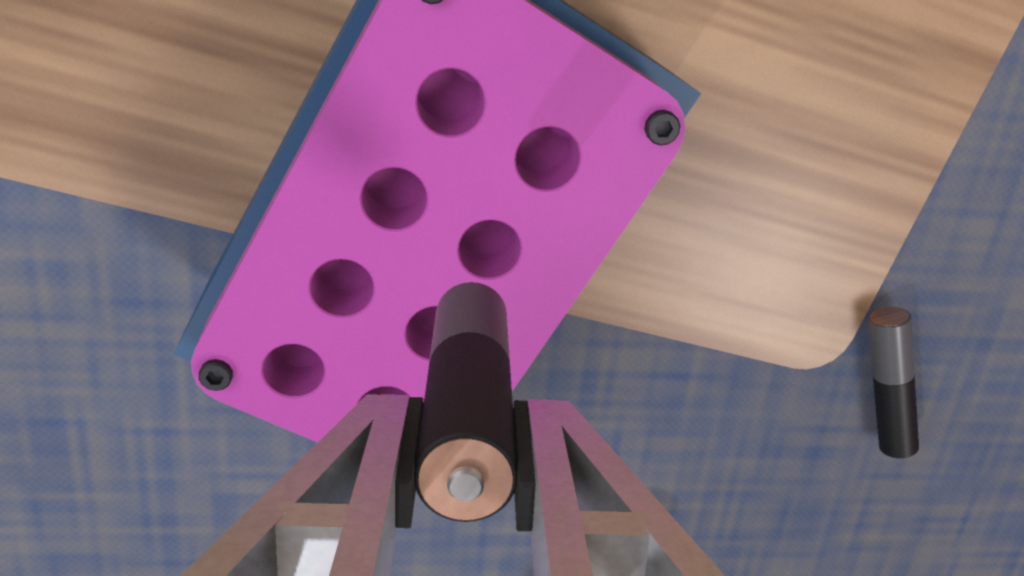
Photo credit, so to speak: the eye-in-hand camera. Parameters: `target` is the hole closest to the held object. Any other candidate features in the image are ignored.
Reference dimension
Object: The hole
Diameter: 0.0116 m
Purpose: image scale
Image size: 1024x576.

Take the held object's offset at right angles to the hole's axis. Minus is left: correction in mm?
5.1 mm
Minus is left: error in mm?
-5.1 mm
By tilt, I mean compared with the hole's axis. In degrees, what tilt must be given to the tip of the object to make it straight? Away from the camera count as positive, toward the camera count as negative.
-6°
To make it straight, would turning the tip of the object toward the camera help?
Yes
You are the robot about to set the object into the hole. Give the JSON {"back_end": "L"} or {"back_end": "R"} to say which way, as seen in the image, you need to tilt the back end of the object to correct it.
{"back_end": "R"}
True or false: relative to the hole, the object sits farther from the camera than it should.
False
